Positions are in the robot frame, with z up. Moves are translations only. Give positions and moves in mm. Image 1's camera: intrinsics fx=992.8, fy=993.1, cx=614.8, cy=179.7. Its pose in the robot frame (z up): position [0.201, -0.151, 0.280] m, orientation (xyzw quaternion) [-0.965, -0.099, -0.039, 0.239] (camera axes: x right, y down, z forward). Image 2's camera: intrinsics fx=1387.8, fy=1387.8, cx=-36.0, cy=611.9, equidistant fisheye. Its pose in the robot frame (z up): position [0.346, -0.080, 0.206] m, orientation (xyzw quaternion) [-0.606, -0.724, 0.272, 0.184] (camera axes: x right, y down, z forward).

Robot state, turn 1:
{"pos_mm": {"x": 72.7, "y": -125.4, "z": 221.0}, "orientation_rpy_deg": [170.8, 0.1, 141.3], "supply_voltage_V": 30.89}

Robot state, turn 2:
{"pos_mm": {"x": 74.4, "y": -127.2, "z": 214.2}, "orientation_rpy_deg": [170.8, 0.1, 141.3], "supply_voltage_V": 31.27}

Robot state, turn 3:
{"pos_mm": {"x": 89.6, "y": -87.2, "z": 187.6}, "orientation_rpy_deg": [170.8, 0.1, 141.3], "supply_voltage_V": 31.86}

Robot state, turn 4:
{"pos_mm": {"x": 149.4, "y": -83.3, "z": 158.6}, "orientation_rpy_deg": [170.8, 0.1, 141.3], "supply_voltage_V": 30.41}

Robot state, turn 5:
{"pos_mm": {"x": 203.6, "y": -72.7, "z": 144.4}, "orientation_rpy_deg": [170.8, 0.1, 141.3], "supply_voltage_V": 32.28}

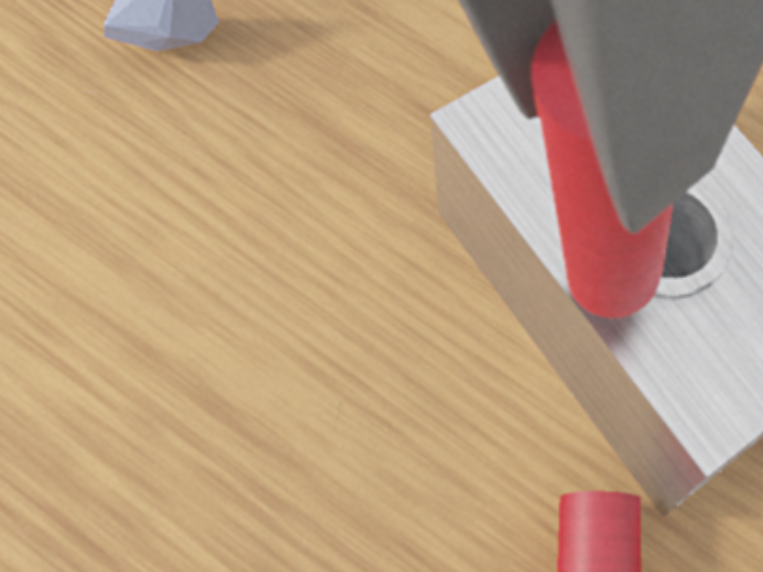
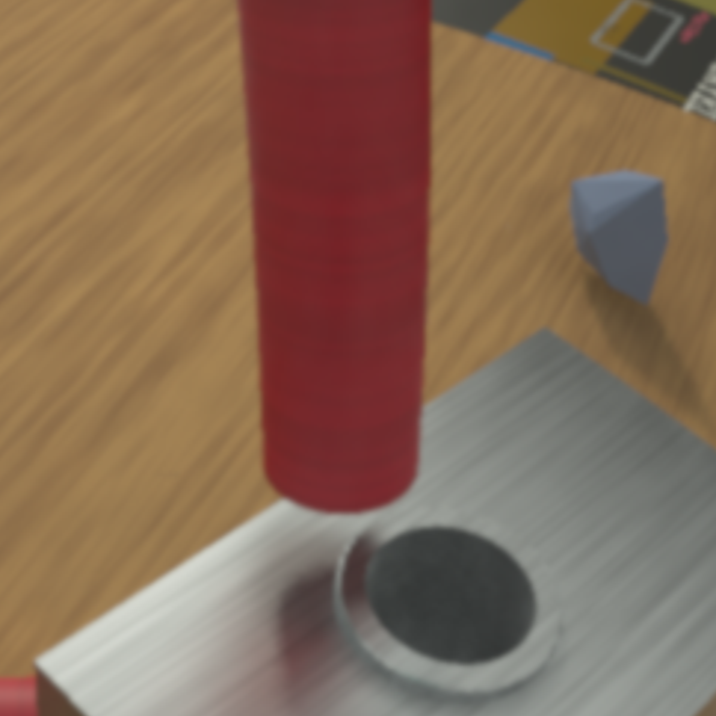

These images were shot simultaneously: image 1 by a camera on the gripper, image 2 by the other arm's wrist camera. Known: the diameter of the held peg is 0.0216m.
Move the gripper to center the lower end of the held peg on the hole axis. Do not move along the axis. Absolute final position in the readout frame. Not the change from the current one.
{"x": 215.5, "y": -55.3, "z": 144.4}
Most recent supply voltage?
32.28 V
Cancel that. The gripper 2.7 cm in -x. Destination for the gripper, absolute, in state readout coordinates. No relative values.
{"x": 176.6, "y": -72.7, "z": 144.4}
